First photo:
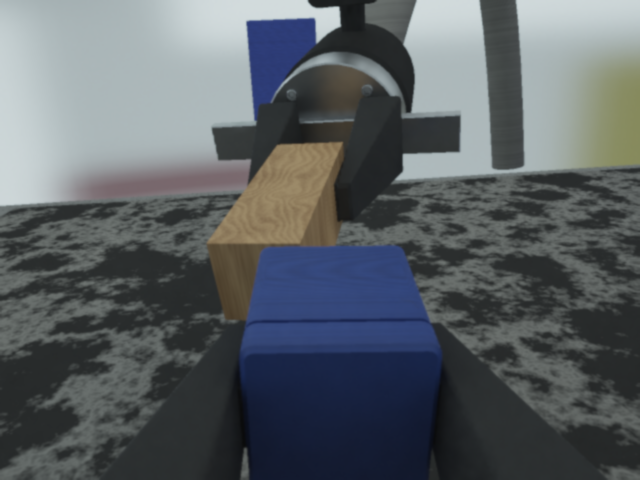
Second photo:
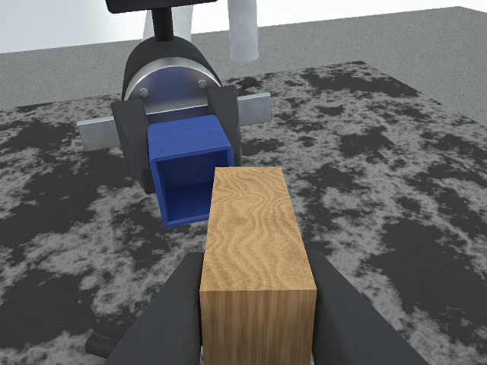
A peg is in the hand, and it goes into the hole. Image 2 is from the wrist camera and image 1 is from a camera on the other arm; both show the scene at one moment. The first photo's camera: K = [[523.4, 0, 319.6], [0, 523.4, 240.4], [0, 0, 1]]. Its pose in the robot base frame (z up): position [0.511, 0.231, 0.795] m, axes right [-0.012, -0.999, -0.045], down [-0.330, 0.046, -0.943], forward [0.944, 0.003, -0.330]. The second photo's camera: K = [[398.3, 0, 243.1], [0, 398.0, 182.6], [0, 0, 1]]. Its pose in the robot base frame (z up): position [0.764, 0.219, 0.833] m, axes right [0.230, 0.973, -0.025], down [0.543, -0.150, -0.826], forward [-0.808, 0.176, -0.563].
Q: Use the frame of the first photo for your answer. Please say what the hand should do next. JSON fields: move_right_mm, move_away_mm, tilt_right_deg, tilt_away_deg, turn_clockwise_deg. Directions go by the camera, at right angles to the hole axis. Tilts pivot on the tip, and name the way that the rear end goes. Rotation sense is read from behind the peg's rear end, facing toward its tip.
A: {"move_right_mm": 18.7, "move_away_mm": -1.7, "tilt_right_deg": -11, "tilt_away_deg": 8, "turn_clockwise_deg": -5}
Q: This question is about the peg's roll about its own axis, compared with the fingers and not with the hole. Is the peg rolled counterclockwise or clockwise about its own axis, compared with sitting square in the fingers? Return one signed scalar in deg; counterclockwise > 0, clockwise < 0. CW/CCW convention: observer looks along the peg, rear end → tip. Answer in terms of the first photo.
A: 0
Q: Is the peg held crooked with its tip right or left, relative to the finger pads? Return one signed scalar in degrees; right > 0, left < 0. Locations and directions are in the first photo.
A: 0
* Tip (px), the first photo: [260, 284]
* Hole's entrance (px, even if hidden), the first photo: [332, 308]
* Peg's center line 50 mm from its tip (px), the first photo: [300, 201]
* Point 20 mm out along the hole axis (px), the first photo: [329, 271]
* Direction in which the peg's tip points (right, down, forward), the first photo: [-0.18, 0.50, -0.84]
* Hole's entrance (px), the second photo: [197, 188]
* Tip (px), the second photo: [248, 196]
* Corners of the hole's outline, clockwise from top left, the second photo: [156, 163], [227, 151], [233, 209], [168, 222]
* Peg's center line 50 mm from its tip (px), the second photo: [253, 272]
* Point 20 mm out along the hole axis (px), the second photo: [203, 213]
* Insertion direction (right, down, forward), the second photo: [-0.23, -0.47, 0.85]
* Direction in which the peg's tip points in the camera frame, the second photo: [-0.02, -0.40, 0.92]
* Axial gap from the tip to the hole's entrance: 13.5 mm
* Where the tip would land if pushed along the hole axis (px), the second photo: [240, 180]
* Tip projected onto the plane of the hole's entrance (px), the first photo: [255, 310]
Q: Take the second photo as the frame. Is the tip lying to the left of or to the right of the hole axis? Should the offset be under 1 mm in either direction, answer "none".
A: Right
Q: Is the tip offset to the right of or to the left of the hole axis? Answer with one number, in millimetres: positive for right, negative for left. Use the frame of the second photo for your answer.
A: 18.3
